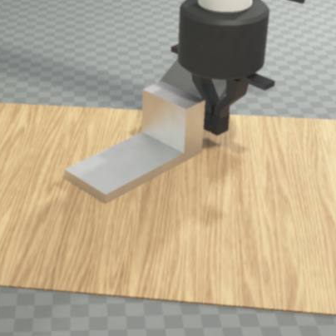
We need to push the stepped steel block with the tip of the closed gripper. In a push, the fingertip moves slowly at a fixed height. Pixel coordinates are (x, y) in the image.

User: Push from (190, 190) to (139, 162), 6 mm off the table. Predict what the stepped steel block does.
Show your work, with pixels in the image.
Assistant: In the image, it goes mostly left.
The center of mass is at (153, 138). Projected to the push's height, it's at (153, 150).
The push's line passes below the center of mass.
Pushing left, below the center of mass, turns it clockwise.
Answer: It slides, and turns clockwise by about 25° (seen from above).
